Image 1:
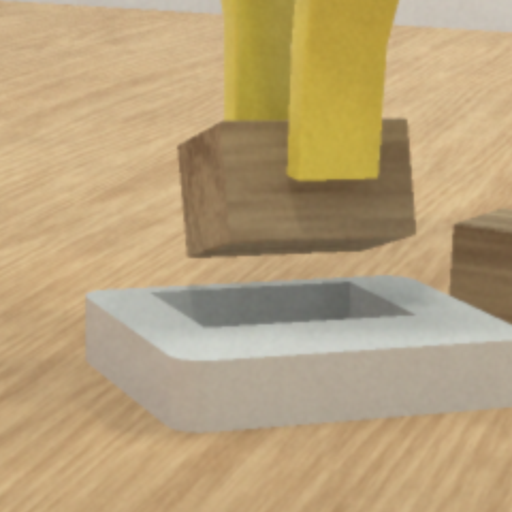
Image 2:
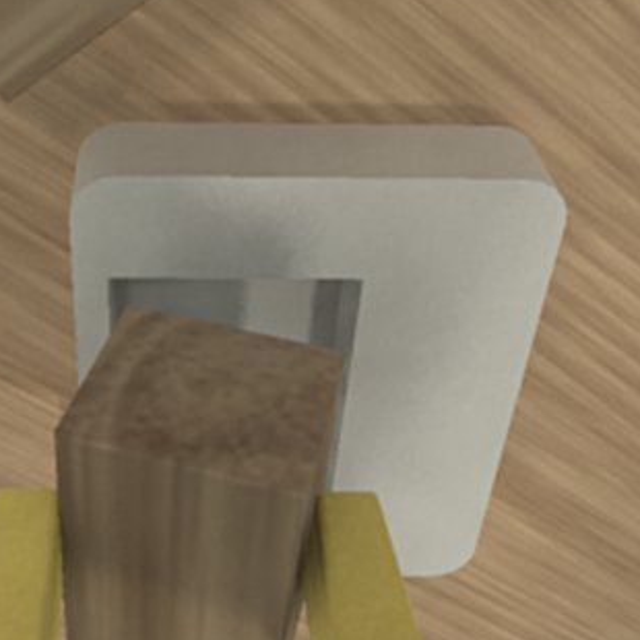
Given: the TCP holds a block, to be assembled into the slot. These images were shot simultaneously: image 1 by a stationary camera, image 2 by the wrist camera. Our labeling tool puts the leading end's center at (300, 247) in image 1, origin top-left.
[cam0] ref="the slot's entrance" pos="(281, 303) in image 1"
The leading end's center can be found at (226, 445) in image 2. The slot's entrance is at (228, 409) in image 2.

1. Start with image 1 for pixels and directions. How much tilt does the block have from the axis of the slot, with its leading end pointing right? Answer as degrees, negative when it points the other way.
7
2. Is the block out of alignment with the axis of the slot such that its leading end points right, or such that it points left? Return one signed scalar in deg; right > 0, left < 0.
7
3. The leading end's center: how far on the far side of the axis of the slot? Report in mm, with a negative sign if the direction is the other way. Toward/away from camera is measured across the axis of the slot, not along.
3
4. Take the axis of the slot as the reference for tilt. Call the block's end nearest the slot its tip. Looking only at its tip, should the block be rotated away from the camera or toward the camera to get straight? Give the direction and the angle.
Away from the camera, 17°
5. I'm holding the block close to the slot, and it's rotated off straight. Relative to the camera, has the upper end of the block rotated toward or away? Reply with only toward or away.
away
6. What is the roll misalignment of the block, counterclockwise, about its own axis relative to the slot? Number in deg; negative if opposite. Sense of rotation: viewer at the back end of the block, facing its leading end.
-1
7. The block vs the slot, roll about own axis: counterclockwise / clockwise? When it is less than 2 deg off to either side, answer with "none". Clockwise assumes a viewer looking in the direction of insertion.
none
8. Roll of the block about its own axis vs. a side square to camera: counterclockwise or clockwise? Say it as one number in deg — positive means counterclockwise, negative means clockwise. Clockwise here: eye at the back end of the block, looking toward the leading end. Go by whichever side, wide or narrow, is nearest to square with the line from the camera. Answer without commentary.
22
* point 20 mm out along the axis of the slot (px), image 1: (284, 218)
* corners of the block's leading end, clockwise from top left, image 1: (189, 258), (232, 242), (413, 235), (362, 251)
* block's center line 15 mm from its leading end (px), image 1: (295, 182)
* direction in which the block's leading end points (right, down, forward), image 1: [0.08, 0.99, 0.08]
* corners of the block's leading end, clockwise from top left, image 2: (131, 305), (343, 351), (309, 568), (131, 521)
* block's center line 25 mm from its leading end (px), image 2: (175, 578)
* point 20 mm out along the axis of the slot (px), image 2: (235, 505)
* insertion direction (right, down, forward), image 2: [-0.02, -0.59, 0.81]
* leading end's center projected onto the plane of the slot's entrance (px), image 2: (222, 386)
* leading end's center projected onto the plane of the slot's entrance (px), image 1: (298, 301)
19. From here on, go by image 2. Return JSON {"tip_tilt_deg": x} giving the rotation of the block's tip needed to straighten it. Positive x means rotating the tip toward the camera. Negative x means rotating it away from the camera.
{"tip_tilt_deg": 2}
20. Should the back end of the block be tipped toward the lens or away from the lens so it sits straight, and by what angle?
Away from the lens, 2°
